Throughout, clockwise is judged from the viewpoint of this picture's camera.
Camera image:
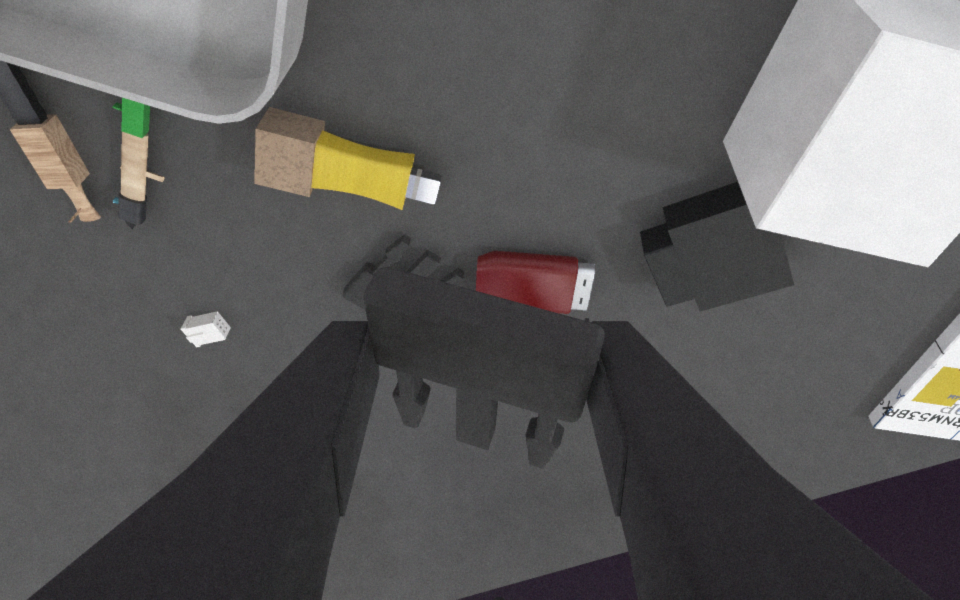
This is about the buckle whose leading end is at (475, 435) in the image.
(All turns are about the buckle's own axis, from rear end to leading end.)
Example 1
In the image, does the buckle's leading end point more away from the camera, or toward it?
Away
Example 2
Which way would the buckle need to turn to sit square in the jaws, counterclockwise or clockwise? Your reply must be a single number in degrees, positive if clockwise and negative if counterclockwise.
-18
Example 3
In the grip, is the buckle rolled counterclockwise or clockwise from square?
Clockwise
